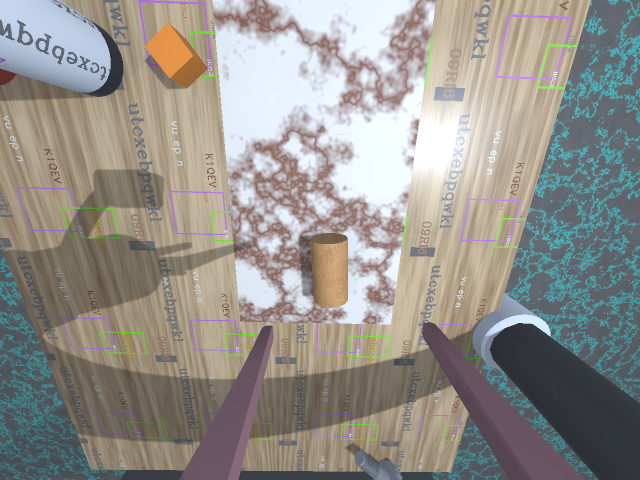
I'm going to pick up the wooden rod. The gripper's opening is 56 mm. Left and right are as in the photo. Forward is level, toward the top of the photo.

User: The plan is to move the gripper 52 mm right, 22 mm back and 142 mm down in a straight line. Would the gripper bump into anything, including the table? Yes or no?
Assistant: No
